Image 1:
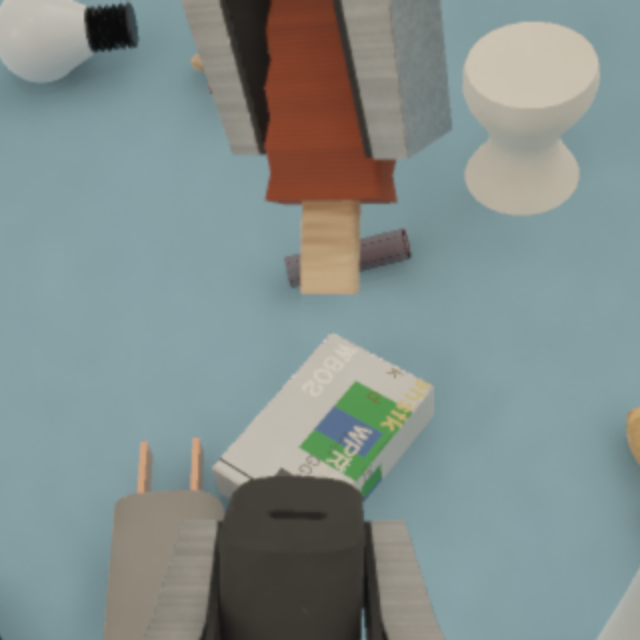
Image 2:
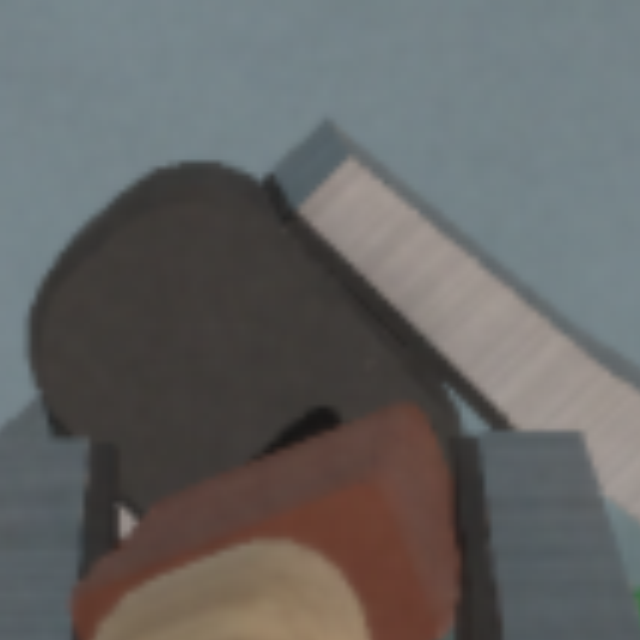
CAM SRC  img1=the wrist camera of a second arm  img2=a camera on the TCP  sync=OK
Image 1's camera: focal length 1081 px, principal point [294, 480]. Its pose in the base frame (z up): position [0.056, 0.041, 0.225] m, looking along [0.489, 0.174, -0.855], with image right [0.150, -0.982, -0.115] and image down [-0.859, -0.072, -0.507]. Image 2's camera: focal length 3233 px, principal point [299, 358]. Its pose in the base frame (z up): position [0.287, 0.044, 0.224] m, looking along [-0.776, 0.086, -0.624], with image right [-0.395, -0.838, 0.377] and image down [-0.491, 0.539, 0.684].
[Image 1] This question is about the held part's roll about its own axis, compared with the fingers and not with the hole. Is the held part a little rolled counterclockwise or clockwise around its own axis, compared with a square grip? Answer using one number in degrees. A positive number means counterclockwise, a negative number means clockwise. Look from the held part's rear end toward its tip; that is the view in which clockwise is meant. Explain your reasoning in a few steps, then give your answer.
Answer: Across its tip, its midline runs from [302, 293] to [356, 294]
Square in the fingers, that would run from [308, 293] to [351, 294]
So it's rolled about 22° counterclockwise
Final answer: +22
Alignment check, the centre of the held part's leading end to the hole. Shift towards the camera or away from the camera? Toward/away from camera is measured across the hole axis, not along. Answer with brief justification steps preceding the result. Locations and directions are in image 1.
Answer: Tip at [329, 294], hole at [297, 514]
Gap along the axis ≈ 29.2 mm
Pushed straight in, it lands at [325, 511]
Its miss has a component of 3.3 px away from the camera
Scale that way ≈ 2.28 px/mm
Offset = 3.3 / 2.28 = 1.4 mm
Final answer: towards
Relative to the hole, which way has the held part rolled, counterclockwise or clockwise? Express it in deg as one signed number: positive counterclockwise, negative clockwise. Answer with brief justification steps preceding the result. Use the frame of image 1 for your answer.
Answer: Across its tip, its midline runs from [302, 293] to [356, 294]
Matched to the hole, that would run from [300, 293] to [358, 294]
So it's rolled about 19° clockwise
Final answer: -19
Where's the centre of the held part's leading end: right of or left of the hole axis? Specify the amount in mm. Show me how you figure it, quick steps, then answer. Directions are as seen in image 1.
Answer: Tip at [329, 294], hole at [297, 514]
Gap along the axis ≈ 29.2 mm
Pushed straight in, it lands at [325, 511]
Its miss has a component of 27.7 px right
Scale that way ≈ 7.43 px/mm
Offset = 27.7 / 7.43 = 3.7 mm
Final answer: right, 3.7 mm
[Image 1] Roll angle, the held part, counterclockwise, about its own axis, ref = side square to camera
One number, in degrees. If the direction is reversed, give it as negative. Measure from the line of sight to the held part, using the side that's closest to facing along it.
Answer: -19
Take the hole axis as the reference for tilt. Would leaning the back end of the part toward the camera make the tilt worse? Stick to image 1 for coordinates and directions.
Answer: No
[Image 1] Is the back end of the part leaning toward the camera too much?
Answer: No
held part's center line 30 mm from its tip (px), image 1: [334, 46]
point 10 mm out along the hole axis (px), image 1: [298, 441]
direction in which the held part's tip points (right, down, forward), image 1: [-0.01, 0.98, 0.18]
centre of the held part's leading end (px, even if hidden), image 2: [324, 497]
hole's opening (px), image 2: [296, 460]
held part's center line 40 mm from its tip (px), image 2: [257, 616]
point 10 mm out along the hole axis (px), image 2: [295, 491]
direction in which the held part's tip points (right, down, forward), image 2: [0.08, -0.08, 0.99]
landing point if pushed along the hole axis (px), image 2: [324, 405]
